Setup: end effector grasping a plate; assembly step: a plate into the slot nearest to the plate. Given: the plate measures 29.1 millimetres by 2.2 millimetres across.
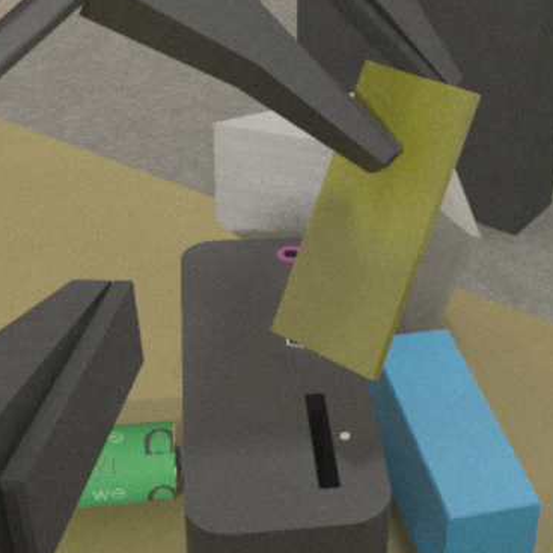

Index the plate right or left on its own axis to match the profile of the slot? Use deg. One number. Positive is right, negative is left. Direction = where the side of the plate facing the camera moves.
-39.4
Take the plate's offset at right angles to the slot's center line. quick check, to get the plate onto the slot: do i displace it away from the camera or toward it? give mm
toward the camera, 5.4 mm
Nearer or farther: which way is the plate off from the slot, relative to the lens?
Farther
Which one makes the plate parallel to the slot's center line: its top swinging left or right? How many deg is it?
18.1° left
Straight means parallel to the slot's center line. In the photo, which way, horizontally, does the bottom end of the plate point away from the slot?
Left
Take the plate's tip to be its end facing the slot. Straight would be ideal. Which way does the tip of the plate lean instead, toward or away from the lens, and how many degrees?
Toward the lens, 25.6°
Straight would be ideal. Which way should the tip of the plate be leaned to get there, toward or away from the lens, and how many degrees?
Away from the lens, 25.6°
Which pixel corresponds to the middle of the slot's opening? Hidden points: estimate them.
(321, 438)
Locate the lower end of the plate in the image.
(322, 355)
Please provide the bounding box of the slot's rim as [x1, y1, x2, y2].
[304, 392, 341, 489]
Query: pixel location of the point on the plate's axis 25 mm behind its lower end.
(362, 243)
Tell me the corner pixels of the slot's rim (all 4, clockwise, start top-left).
(304, 394), (324, 392), (341, 487), (318, 489)
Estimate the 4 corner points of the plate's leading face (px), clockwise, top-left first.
(270, 330), (277, 331), (377, 381), (371, 380)
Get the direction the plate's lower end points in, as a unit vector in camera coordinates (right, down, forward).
[-0.34, 0.94, 0.06]
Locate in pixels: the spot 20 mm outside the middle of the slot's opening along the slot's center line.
(323, 363)
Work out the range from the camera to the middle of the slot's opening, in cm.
25.6 cm
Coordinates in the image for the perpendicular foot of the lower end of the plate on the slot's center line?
(323, 370)
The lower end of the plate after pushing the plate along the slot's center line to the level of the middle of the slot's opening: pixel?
(321, 422)
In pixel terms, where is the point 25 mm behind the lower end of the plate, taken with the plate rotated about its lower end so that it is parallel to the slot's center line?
(325, 253)
